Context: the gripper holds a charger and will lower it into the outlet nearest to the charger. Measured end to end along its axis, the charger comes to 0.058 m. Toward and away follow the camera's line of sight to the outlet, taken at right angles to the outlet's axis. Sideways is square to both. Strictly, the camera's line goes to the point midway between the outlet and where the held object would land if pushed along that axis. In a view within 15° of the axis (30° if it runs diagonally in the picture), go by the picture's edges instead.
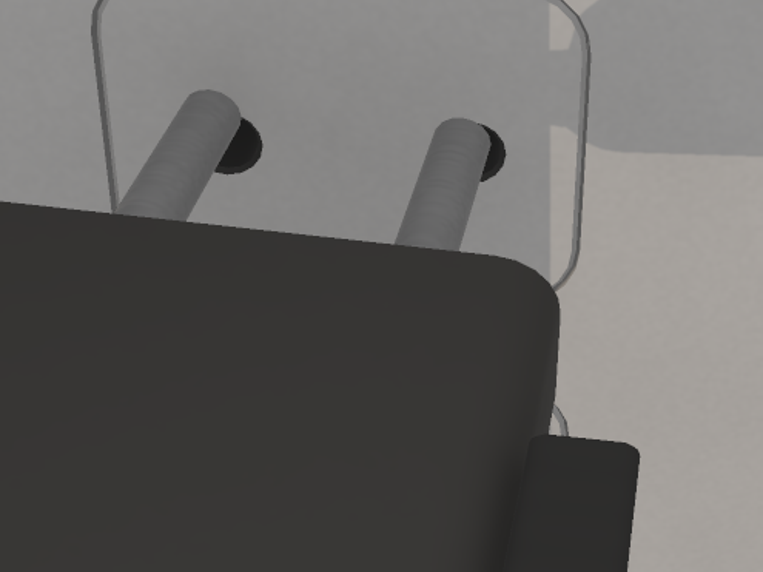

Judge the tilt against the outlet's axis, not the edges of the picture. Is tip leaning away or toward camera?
toward
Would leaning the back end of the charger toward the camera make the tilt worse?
No
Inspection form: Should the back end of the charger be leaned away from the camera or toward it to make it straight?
The back end should be leaned 8.2° toward the camera.
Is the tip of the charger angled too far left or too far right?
Too far right
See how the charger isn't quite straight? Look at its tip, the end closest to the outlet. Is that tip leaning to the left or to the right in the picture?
Right
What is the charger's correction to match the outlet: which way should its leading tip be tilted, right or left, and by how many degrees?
Left, 3.9 degrees
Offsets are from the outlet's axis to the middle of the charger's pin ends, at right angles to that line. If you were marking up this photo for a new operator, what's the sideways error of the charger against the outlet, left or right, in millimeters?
Left, 1.3 mm
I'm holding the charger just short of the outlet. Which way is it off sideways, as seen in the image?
Left.
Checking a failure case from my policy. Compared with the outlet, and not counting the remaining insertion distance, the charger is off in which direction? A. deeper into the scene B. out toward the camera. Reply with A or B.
B
